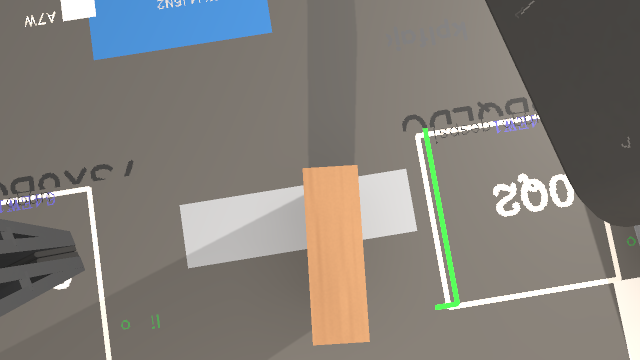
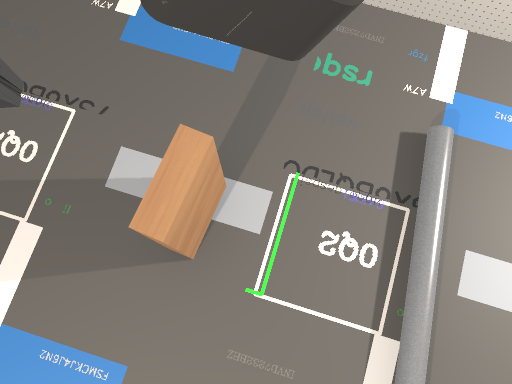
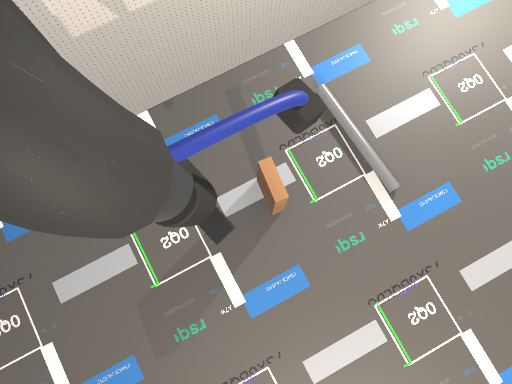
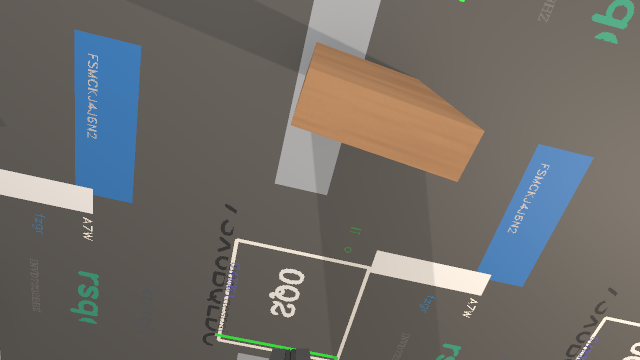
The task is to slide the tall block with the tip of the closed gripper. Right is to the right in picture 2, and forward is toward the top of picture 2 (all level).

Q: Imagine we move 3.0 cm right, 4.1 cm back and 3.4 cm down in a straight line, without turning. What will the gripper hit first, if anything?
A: Nothing
